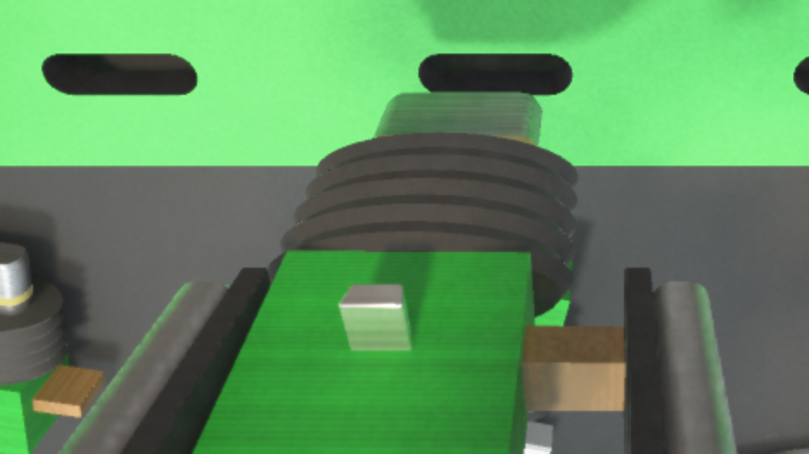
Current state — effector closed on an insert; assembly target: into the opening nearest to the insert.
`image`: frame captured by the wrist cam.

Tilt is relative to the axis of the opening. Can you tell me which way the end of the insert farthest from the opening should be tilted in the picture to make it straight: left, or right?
Left
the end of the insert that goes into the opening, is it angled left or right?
left
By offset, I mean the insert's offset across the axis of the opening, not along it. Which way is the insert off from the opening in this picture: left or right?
left
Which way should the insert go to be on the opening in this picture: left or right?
right
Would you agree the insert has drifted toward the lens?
Yes
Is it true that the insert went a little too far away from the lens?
No
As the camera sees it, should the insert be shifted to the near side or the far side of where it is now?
the far side
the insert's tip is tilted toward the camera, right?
yes
